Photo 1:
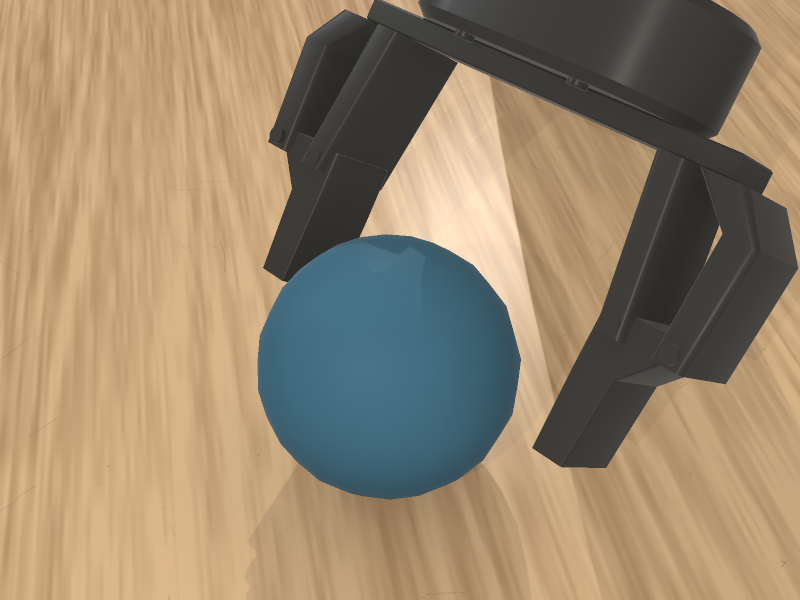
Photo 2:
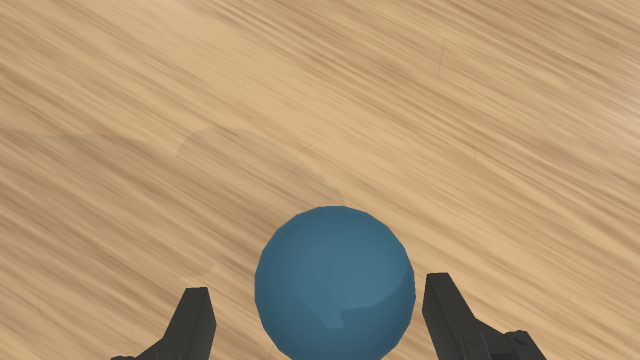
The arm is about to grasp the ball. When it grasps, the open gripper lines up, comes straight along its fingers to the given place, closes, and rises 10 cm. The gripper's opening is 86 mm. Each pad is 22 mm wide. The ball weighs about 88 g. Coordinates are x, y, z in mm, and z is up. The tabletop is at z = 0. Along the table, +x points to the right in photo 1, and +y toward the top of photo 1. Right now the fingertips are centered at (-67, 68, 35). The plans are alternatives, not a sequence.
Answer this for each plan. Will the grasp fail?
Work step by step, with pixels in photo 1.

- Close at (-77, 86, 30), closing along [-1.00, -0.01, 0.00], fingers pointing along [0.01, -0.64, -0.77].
Open fingertips: (223, 337) and (549, 319)
Their height above the table: 30 mm
Way in: clear.
The fingers overlap it by 23 mm from their tips.
Width at the pads: 61 mm
Once gripped, the pads press on it about 20° from head-on.
Weight: about 88 g
Center of mass: (388, 366)
The pads can hold that.
Answer: No.

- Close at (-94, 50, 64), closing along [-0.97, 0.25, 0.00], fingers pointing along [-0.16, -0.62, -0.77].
Open fingertips: (118, 303) and (485, 350)
Their height above the table: 64 mm
Way in: clear.
The fingers overlap it by 10 mm from their tips.
They meet a corner or a slope.
That's too steep for friction to hold.
Answer: Yes.

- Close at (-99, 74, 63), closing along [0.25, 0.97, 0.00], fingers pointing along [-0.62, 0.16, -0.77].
Open fingertips: (220, 388) and (336, 163)
Their height above the table: 63 mm
Way in: clear.
The fingers overlap it by 11 mm from their tips.
They meet a corner or a slope.
That's too steep for friction to hold.
Answer: Yes.

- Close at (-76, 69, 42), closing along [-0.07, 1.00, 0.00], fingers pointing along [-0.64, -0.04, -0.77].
Open fingertips: (375, 233) and (395, 470)
Their height above the table: 42 mm
Way in: clear.
The fingers overlap it by 26 mm from their tips.
Width at the pads: 63 mm
Once gripped, the pads press on it about 15° from head-on.
Weight: about 88 g
Center of mass: (388, 366)
The pads can hold that.
Answer: No.

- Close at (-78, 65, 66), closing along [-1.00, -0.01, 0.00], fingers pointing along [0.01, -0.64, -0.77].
Open fingertips: (184, 284) and (557, 263)
Their height above the table: 66 mm
Way in: clear.
The fingers overlap it by 7 mm from their tips.
They meet a corner or a slope.
That's too steep for friction to hold.
Answer: Yes.

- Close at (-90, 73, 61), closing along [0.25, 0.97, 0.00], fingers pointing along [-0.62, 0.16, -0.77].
Open fingertips: (258, 397) and (367, 169)
Their height above the table: 61 mm
Way in: clear.
The fingers overlap it by 15 mm from their tips.
They meet a corner or a slope.
That's too steep for friction to hold.
Answer: Yes.
